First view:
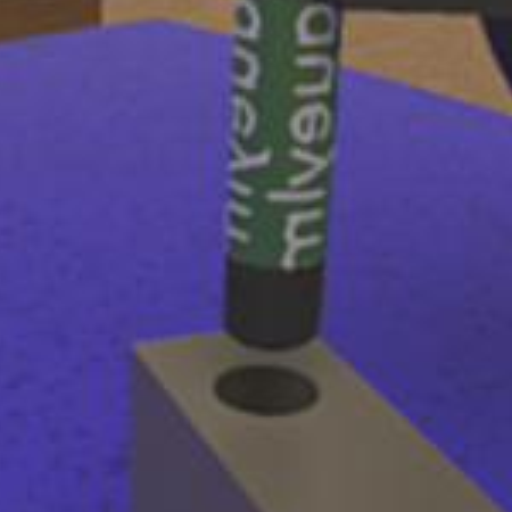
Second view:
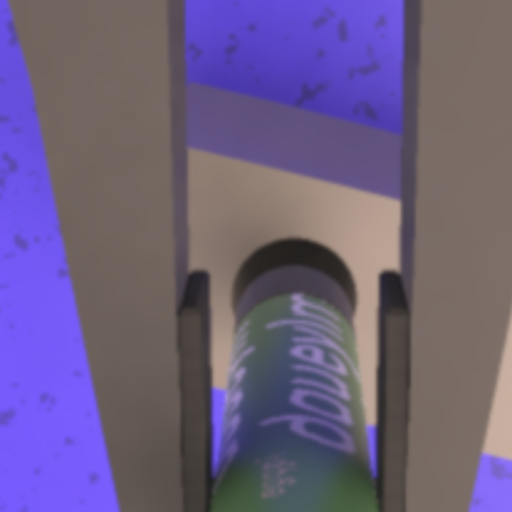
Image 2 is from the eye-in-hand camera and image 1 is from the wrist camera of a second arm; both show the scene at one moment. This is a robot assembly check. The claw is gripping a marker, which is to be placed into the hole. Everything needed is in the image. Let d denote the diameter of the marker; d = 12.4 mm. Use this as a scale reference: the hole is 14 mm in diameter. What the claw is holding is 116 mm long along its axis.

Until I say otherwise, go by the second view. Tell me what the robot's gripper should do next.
It's lined up and straight, so push it straight in.
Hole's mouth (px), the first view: (266, 389)
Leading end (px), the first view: (270, 333)
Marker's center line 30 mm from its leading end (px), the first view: (284, 103)
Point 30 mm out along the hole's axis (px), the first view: (280, 169)
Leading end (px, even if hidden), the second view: (294, 320)
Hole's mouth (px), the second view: (294, 298)
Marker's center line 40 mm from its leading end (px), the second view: (294, 468)
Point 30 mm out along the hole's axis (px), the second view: (295, 392)
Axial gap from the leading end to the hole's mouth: 8 mm
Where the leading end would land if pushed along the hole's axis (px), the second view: (294, 298)
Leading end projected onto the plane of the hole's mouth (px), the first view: (266, 389)
